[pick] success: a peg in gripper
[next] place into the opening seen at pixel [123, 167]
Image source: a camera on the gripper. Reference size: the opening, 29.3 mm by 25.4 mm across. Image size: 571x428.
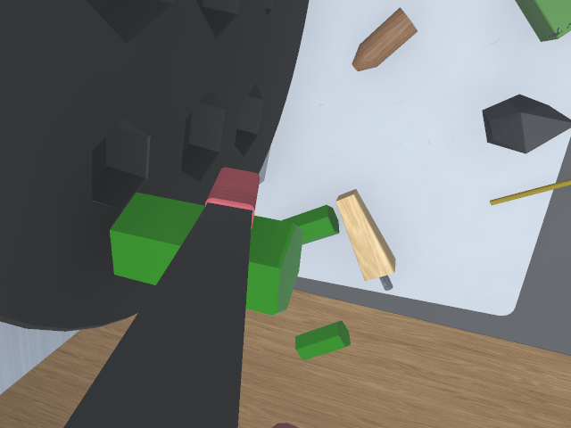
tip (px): (137, 235)
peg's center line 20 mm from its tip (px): (196, 248)
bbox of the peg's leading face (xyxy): [110, 195, 159, 272]
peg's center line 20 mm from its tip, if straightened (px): (196, 255)
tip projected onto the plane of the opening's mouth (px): (109, 225)
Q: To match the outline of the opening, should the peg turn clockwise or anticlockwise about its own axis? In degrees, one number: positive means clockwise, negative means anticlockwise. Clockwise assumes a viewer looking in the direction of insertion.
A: 0
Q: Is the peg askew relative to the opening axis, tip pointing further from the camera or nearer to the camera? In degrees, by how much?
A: 4° further
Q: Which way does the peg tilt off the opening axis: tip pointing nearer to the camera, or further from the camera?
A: further
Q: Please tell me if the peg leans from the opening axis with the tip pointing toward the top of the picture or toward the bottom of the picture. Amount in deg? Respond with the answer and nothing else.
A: 6° down
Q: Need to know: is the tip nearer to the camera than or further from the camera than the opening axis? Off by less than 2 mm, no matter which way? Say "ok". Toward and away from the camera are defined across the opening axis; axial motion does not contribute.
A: further
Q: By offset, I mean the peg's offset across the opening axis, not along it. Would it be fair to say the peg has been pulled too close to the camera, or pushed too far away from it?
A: pushed
